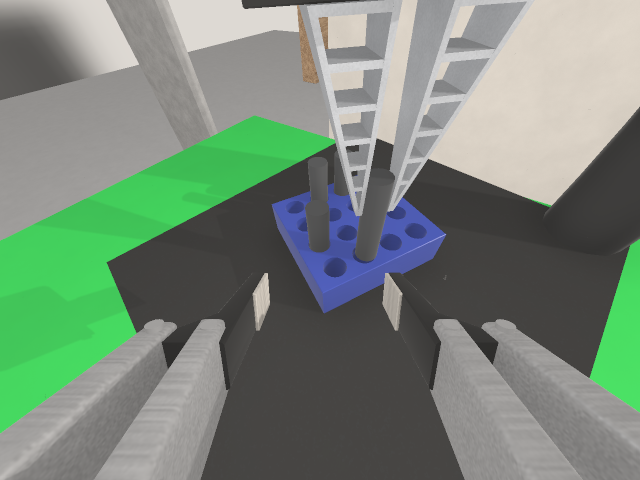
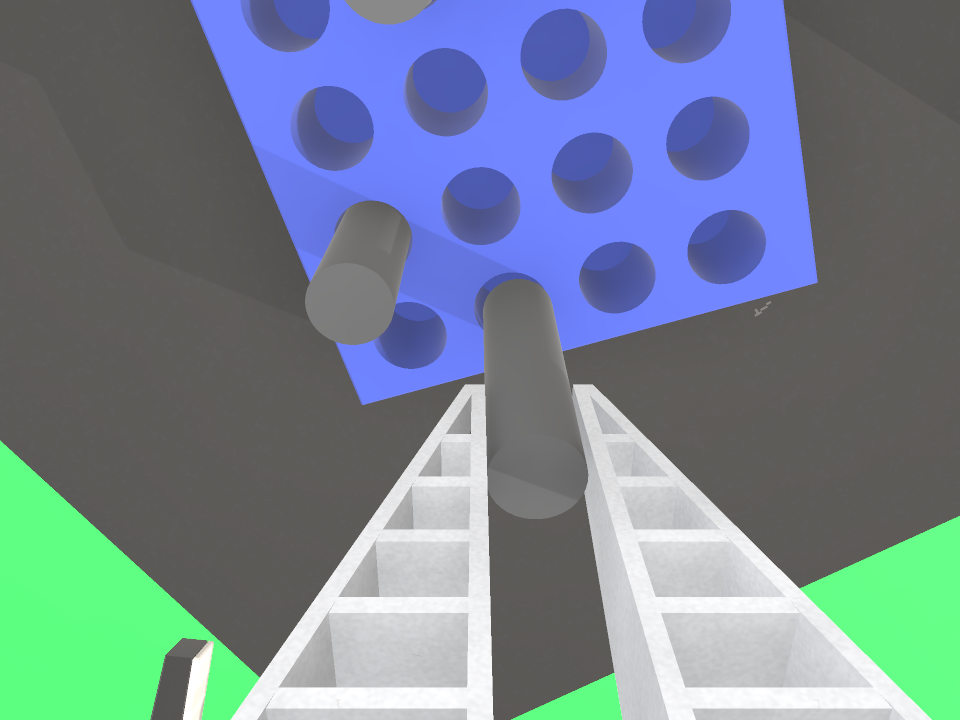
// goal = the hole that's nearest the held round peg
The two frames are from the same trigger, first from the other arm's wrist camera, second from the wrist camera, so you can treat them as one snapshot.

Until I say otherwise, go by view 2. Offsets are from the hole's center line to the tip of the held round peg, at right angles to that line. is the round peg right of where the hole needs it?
yes

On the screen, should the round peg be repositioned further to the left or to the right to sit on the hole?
It should be repositioned further to the left.

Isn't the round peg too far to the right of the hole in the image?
Yes
